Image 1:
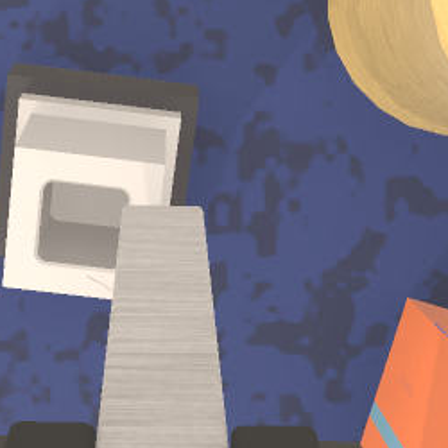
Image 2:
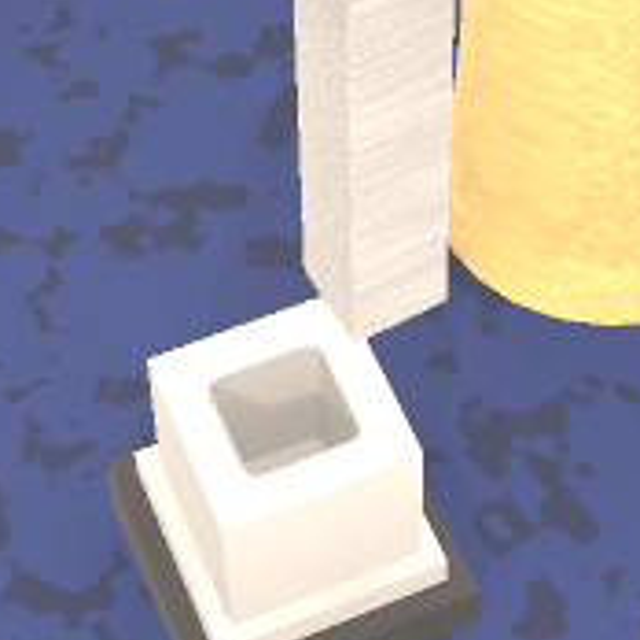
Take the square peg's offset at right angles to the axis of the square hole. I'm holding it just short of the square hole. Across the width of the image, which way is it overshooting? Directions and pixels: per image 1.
To the right.
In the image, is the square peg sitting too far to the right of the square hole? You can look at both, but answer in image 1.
Yes
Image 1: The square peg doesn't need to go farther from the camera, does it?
Yes, it does.
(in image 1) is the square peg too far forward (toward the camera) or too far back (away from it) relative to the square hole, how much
too far forward, 2.9 mm
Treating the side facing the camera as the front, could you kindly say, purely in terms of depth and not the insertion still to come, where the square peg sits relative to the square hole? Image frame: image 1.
In front of it
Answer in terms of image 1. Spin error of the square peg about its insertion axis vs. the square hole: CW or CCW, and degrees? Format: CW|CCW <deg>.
CCW 6
